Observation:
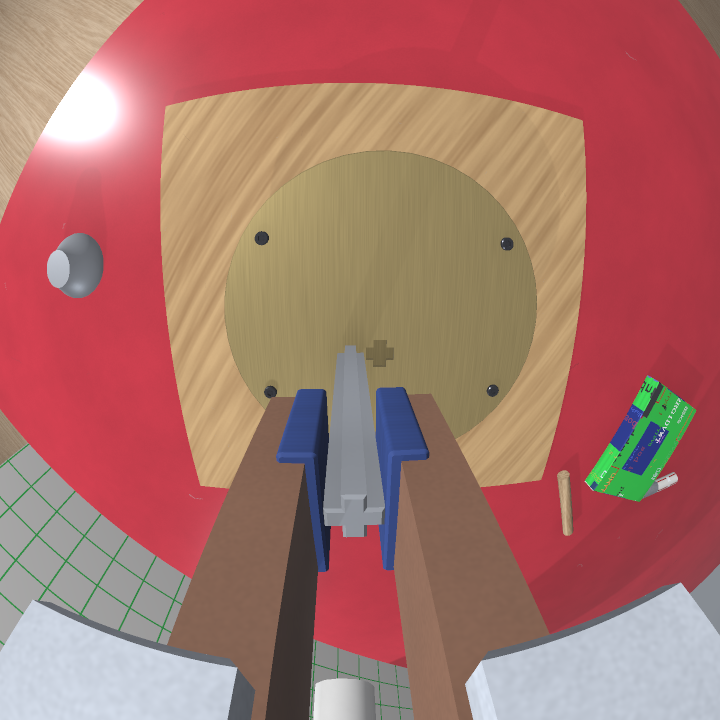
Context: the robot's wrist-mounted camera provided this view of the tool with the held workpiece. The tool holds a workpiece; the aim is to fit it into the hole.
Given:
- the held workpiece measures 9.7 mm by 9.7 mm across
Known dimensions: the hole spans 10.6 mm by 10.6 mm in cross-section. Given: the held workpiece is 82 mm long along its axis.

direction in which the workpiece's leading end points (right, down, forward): [-0.03, -0.31, 0.95]
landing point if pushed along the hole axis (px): x=350, y=355
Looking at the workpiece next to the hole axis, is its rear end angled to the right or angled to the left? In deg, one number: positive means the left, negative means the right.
-1
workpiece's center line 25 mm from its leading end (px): x=351, y=383
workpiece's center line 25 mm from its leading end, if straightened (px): x=350, y=383
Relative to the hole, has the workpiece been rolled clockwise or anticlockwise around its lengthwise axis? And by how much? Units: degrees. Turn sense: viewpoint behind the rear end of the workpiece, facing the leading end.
anticlockwise, 1°
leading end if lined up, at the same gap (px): x=380, y=355
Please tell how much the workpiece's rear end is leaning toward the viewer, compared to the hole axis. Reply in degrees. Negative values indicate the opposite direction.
0
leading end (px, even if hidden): x=350, y=357
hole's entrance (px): x=379, y=353
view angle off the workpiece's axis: 18°
